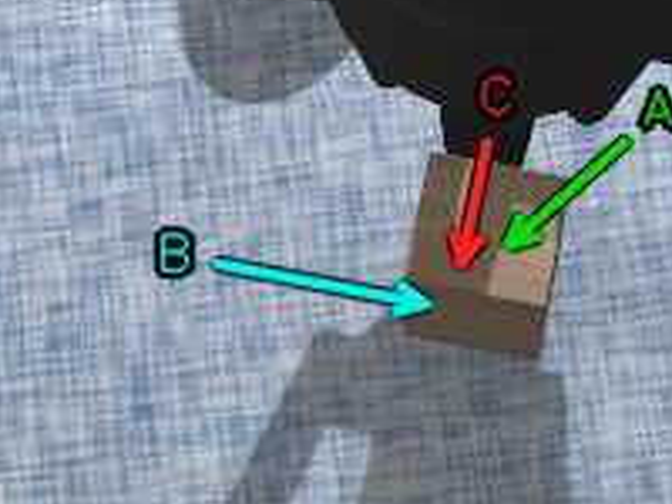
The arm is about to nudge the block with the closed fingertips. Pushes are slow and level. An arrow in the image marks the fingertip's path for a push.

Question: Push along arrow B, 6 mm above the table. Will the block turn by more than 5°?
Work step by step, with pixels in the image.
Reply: The push goes from (217, 264) to (425, 303).
In the image, it goes mostly right.
The center of mass is at (484, 257). Projected to the push's height, it's at (483, 275).
The push's line passes below the center of mass.
Pushing right, below the center of mass, turns it counterclockwise.
Answer: Yes.
